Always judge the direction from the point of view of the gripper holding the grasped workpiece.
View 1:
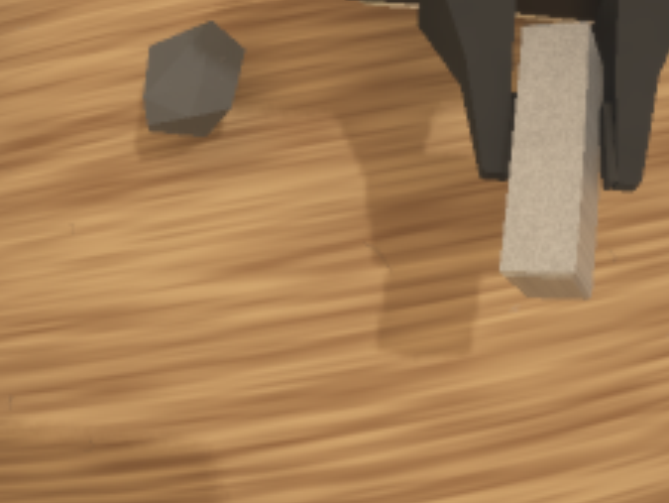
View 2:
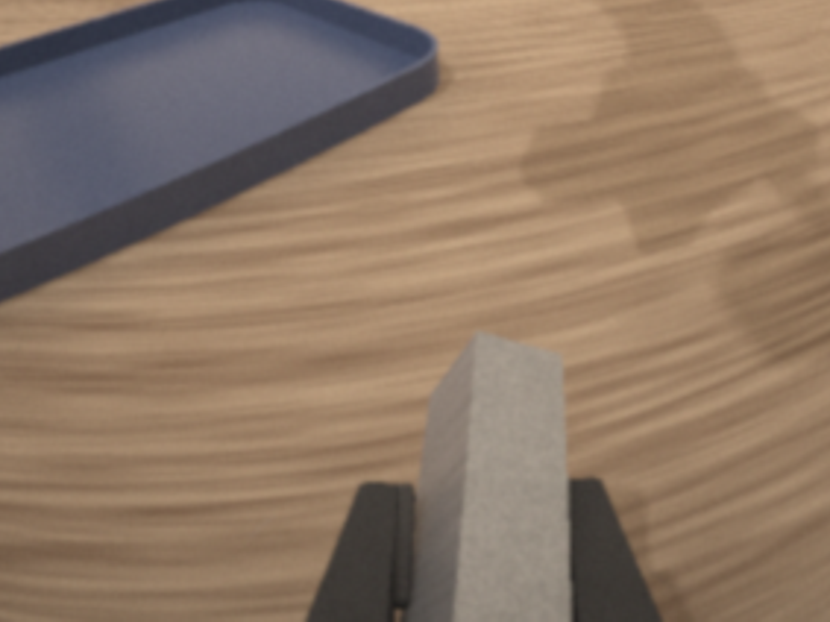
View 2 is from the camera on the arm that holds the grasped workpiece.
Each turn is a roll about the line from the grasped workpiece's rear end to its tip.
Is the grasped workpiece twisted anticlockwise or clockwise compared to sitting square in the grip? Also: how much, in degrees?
24° clockwise
